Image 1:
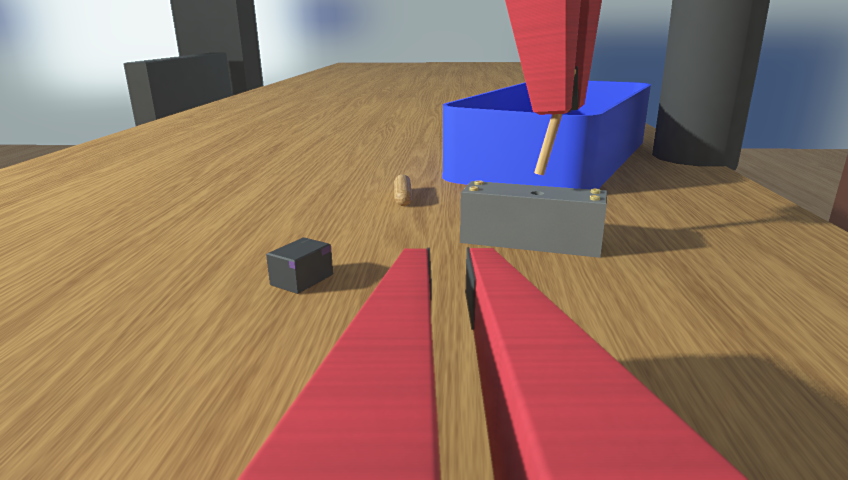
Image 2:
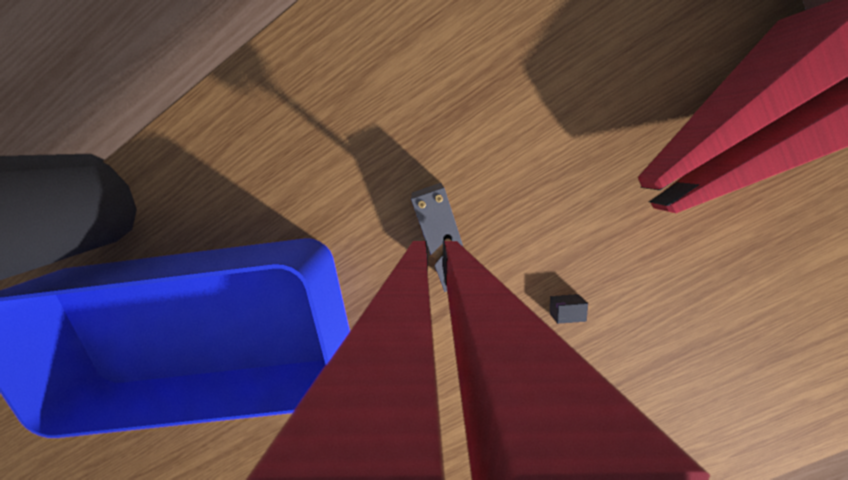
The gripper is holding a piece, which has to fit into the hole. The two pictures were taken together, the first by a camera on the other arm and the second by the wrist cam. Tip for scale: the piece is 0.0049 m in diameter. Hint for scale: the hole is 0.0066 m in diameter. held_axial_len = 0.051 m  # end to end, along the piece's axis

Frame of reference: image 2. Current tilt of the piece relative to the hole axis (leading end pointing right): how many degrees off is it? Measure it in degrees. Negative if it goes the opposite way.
12

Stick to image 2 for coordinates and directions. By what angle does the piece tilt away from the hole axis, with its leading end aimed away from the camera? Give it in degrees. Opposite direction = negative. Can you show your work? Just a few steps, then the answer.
Leading end at (448, 243)
50 mm back along its center line: (431, 261)
If it were straight, that would be at (457, 275)
The difference has a component of 19.1 px toward the camera
At about 1.94 px/mm, that's 19.1 / 1.94 = 9.8 mm
Its tail end leans asin(9.8 / 50) = 11° that way, so its leading end points away from the camera
Answer: 11
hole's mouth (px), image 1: (537, 193)
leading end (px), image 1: (539, 174)
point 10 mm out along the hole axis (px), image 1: (538, 173)
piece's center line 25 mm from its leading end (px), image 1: (554, 123)
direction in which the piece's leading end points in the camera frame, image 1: [-0.24, 0.94, 0.24]
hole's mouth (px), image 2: (447, 238)
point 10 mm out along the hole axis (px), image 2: (449, 243)
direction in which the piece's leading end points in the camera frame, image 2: [0.25, -0.17, 0.95]
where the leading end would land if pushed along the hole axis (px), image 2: (446, 238)
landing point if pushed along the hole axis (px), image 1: (537, 192)
